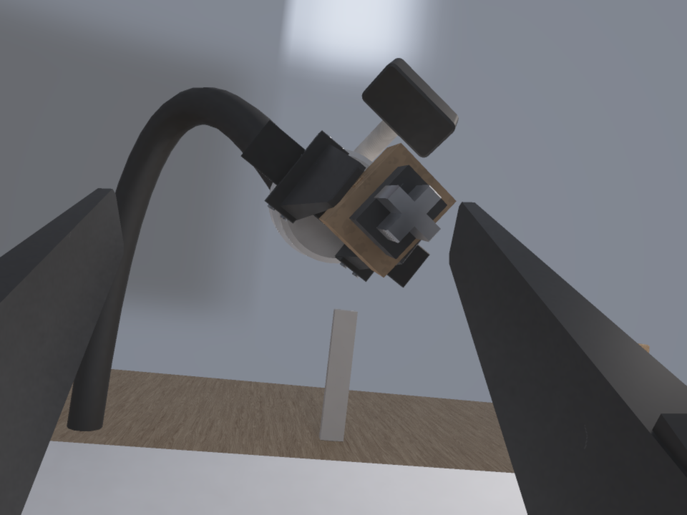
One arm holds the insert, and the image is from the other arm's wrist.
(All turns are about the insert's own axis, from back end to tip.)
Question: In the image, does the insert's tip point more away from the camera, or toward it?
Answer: toward

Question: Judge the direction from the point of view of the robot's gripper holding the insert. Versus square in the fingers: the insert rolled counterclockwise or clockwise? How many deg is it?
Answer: 5.1 degrees counterclockwise

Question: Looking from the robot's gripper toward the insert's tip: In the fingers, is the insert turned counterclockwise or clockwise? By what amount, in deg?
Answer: 5.1 degrees counterclockwise
